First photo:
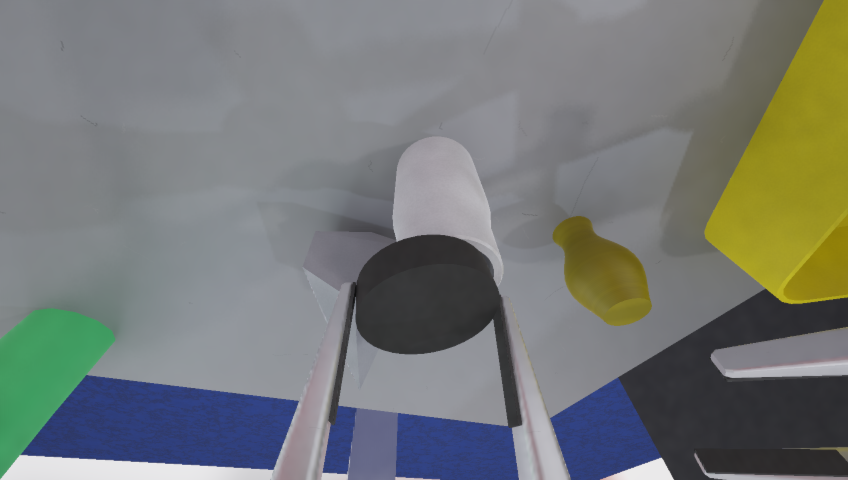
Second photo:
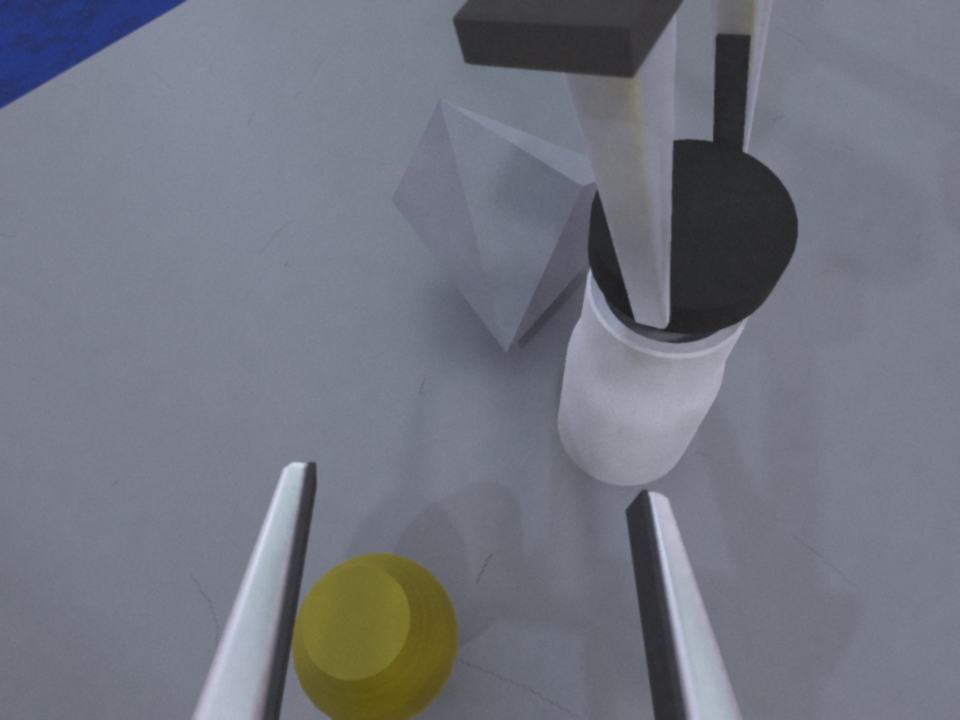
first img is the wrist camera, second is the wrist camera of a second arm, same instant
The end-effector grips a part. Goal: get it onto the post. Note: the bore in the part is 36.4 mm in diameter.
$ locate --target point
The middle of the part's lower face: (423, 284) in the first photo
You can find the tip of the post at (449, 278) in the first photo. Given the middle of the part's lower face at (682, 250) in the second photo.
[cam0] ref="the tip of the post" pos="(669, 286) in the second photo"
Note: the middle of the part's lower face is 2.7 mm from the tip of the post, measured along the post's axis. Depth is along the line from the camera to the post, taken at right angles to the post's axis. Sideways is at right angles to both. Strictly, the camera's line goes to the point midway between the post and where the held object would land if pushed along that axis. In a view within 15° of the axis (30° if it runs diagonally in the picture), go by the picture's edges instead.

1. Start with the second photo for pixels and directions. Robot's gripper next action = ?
Swing the part's rear end 7° away from the viewer, pivoting on its leading end. Shift the part 8.3 mm toward the viewer. Then guide it straight on.
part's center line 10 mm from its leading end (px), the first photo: (429, 311)
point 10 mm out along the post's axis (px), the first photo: (452, 304)
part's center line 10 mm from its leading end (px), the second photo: (690, 223)
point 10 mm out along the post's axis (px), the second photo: (679, 257)
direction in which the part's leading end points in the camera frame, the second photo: [0.10, 0.39, 0.91]
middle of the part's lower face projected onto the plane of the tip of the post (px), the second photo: (679, 257)
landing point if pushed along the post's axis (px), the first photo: (423, 278)

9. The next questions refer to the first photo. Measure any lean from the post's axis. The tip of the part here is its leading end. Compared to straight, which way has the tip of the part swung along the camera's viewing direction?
Toward the camera

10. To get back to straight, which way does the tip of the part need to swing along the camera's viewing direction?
Away from the camera
